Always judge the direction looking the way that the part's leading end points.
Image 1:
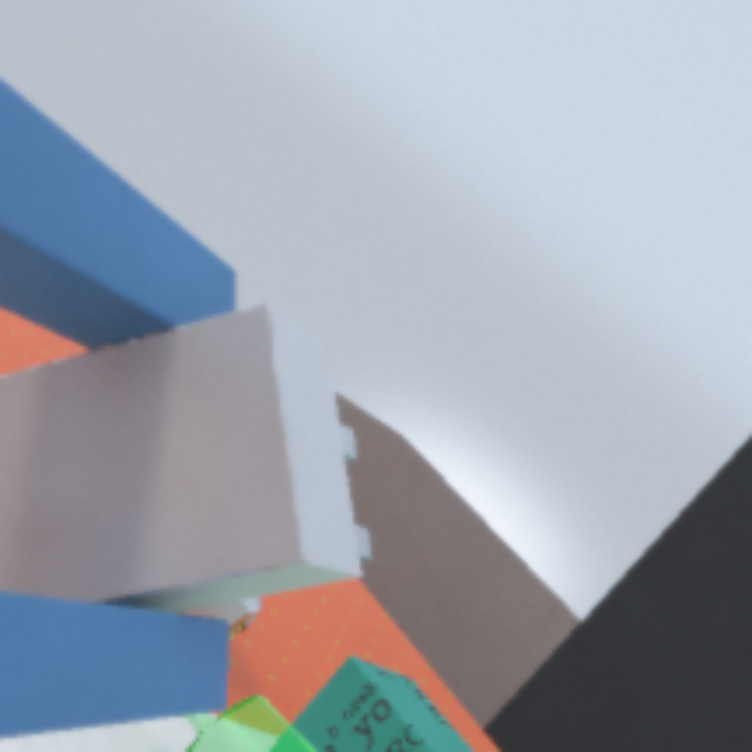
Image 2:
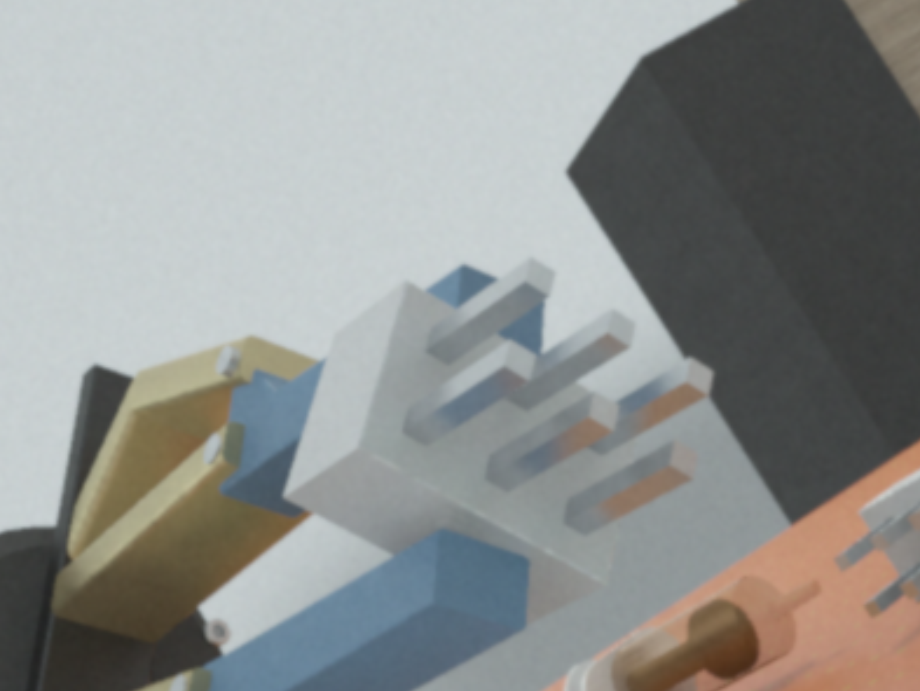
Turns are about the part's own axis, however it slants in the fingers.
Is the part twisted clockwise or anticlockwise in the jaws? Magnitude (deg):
anticlockwise, 10°
